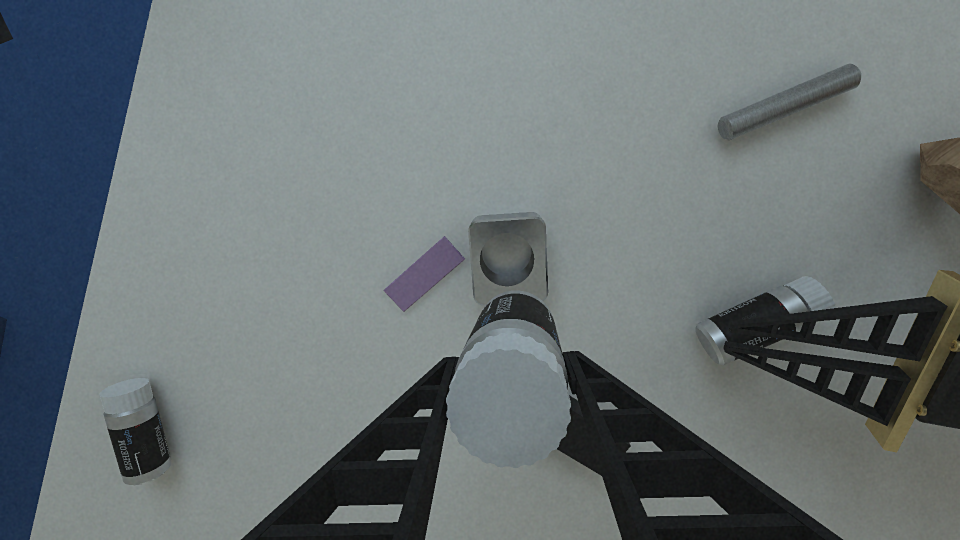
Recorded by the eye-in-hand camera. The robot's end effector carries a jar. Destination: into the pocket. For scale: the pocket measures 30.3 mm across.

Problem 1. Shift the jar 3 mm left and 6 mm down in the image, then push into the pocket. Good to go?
Not yet. That move goes the wrong way. Tilt the jar's back end 3° right and 6° down in the image, pivoting on its leading end. Move the jar 3 mm left and 6 mm up in the image. Then push it straight in.
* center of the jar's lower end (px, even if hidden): [516, 326]
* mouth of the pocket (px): [506, 260]
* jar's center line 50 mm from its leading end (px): [510, 379]
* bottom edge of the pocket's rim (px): [506, 286]
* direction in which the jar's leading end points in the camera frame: [0.11, -0.13, 0.99]
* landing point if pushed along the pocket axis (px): [511, 270]
